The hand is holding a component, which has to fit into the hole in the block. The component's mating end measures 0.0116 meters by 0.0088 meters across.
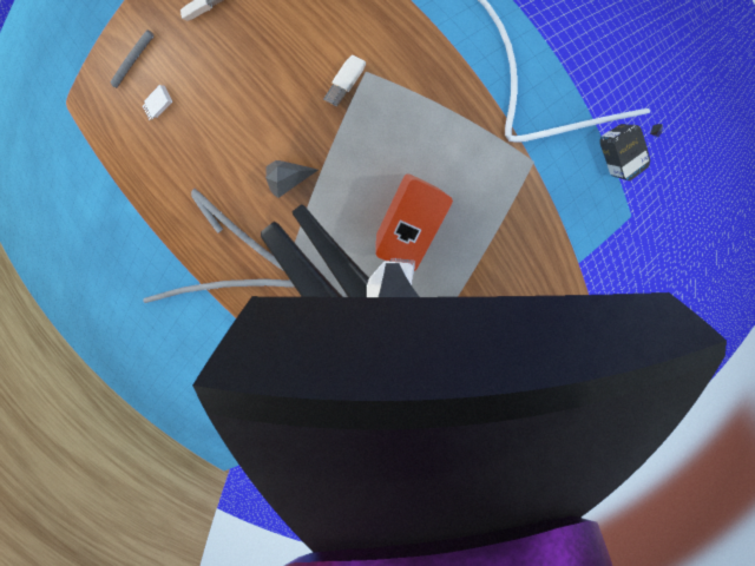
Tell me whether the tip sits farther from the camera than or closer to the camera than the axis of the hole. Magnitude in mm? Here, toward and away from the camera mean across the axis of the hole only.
Farther, 8.1 mm

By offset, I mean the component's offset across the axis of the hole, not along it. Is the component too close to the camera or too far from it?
Too far

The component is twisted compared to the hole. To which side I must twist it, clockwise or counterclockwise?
Clockwise

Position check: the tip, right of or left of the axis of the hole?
Left

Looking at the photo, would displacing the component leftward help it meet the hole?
No

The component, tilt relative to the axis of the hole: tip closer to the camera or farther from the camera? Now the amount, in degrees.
Unclear from this view: somewhere between 29 deg closer and 17 deg farther. A closer look or another angle would help.

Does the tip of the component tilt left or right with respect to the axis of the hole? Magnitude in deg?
Can't tell exactly from this view: somewhere between 27 deg left and 18 deg right. I'd look again from closer, or from another side.
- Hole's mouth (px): (407, 231)
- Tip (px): (403, 265)
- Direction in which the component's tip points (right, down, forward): [0.26, -0.34, 0.90]
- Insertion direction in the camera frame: [0.00, -0.45, 0.89]
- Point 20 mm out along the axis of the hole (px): (411, 242)
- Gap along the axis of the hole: 26.7 mm
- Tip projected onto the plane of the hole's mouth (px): (399, 247)
